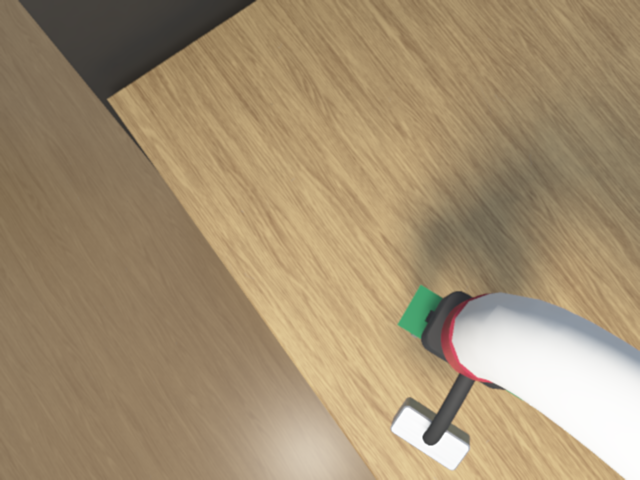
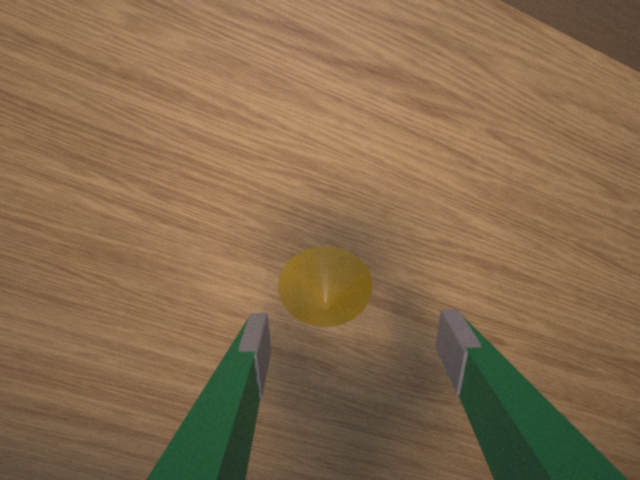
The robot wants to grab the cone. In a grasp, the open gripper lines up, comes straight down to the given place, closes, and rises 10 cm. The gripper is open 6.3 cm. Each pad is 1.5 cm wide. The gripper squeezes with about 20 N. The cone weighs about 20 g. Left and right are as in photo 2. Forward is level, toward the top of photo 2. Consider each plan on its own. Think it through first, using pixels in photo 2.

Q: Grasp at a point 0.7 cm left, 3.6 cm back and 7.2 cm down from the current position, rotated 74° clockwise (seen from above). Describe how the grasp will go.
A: Open fingertips: (313, 258) and (342, 339)
Their height above the table: 1.5 cm
Way in: clear.
The fingers overlap it by 0.5 cm from their tips.
They meet a corner or a slope.
That's too steep for friction to hold.
Answer: It slips out of the fingers as they lift.

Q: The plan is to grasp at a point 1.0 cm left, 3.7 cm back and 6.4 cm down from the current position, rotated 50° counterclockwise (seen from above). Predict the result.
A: Open fingertips: (294, 342) and (359, 274)
Their height above the table: 2.3 cm
Way in: clear.
Between the pads: nothing. They close 0.3 cm short of it.
Answer: The fingers miss it, and close on air.
